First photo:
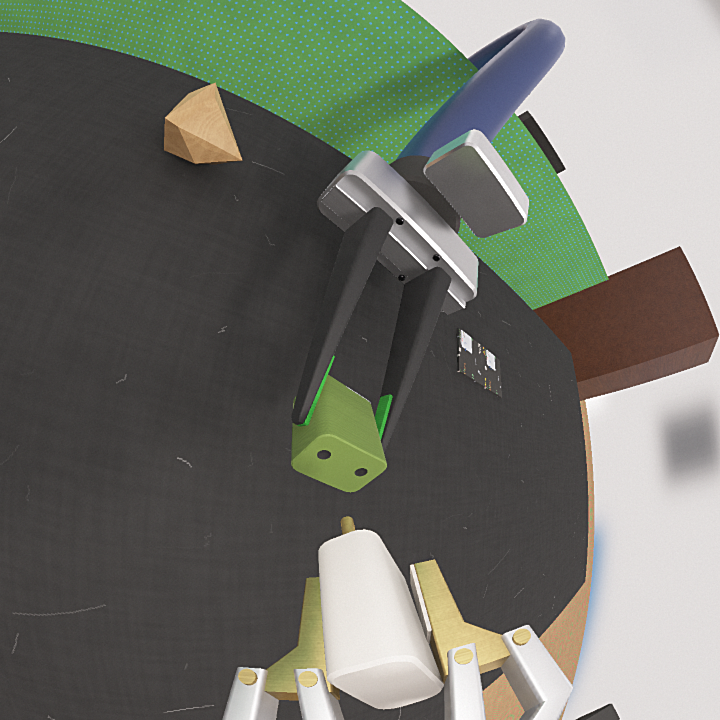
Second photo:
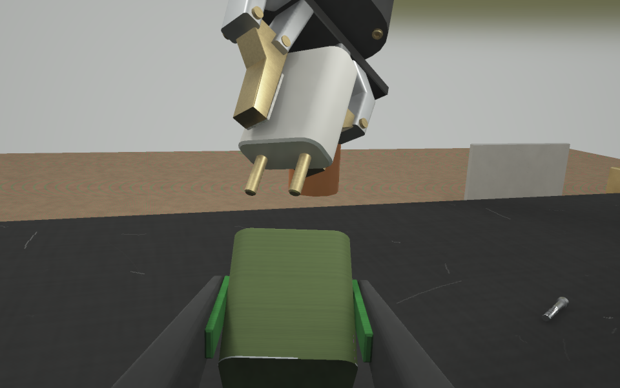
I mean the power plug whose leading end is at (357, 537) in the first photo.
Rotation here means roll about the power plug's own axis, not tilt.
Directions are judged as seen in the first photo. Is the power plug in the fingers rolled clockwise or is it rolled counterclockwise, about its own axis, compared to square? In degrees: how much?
counterclockwise, 16°
